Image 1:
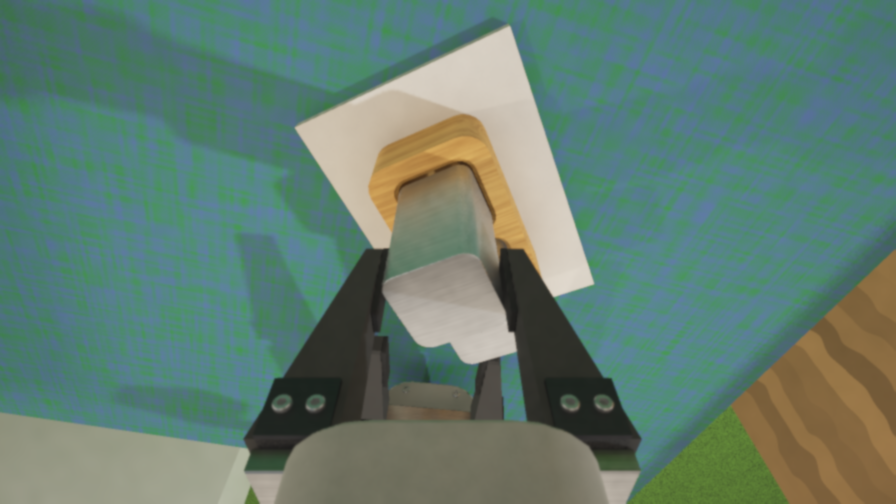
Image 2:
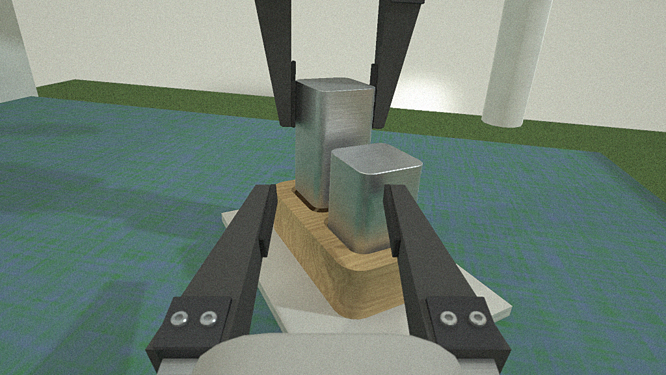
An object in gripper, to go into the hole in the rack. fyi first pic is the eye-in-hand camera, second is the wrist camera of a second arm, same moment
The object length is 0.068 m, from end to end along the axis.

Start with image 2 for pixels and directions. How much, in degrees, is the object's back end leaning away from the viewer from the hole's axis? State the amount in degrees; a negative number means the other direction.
0

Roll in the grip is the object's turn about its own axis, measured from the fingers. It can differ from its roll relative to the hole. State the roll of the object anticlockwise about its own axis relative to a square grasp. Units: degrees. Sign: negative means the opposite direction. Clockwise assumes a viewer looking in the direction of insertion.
24

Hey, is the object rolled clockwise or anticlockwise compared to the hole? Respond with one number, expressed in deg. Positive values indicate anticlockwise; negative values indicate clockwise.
0
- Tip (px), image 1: [446, 207]
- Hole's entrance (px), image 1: [446, 206]
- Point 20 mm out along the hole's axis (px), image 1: [445, 229]
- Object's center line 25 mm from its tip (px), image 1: [446, 236]
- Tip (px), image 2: [329, 192]
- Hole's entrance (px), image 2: [329, 194]
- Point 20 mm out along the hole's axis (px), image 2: [330, 164]
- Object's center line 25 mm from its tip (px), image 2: [331, 155]
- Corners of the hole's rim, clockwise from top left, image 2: [291, 187], [340, 178], [369, 201], [316, 212]
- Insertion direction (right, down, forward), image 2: [-0.04, 0.90, 0.42]
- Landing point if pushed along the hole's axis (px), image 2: [329, 194]
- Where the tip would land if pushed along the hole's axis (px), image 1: [446, 206]
